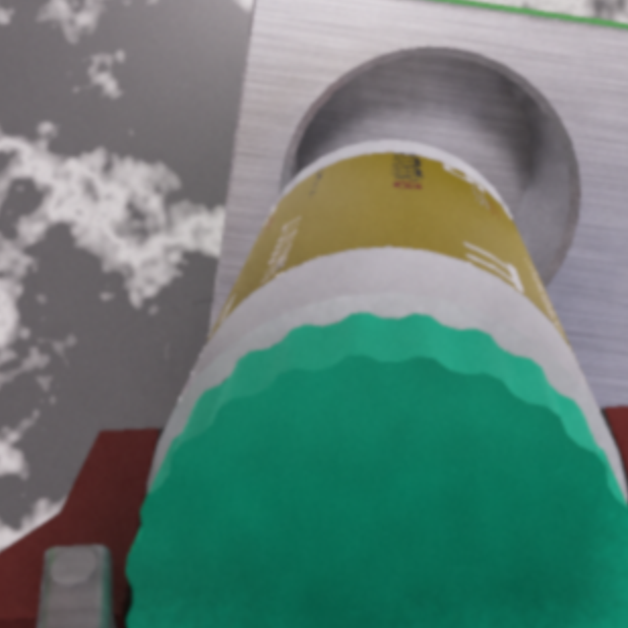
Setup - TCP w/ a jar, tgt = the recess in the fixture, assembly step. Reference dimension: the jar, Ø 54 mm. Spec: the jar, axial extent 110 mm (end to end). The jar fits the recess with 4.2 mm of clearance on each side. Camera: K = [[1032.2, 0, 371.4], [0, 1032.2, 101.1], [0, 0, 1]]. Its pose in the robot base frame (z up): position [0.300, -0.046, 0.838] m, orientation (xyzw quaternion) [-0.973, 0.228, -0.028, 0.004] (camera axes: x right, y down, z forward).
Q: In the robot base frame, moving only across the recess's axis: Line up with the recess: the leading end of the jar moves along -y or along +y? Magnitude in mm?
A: +y, 5.4 mm
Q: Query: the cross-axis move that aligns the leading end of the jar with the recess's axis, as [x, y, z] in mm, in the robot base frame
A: [13.6, 5.4, 1.8]
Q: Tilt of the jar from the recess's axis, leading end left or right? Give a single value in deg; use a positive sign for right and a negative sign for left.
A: 3
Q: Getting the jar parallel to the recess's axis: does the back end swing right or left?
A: Right
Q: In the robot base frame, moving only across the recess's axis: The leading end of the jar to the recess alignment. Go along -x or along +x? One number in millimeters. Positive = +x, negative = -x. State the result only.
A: 13.6
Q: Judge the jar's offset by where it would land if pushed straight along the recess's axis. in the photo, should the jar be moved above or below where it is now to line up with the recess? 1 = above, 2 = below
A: 1
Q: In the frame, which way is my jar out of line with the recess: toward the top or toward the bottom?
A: bottom
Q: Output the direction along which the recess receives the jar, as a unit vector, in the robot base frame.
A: [0.08, 0.12, -0.99]
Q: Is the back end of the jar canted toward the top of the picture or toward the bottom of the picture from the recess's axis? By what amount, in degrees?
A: Down, 1 degree
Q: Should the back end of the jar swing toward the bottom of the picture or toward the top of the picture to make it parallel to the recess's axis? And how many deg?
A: Up, 1 degree
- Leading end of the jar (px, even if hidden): (389, 268)
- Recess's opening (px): (430, 197)
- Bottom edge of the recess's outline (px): (429, 334)
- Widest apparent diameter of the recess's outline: 284 px
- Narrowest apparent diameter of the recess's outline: 276 px
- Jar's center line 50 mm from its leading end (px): (388, 364)
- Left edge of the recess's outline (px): (288, 198)
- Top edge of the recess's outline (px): (431, 55)
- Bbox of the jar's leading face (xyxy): [267, 148, 511, 384]
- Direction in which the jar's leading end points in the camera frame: [0.02, -0.14, 0.99]
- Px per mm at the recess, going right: 4.5
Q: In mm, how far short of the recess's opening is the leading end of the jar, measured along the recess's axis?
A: Unclear when looking along the axis: probably 12 to 36 mm. A look from the side would help.
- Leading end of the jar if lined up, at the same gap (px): (438, 215)
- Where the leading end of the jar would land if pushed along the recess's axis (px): (385, 246)
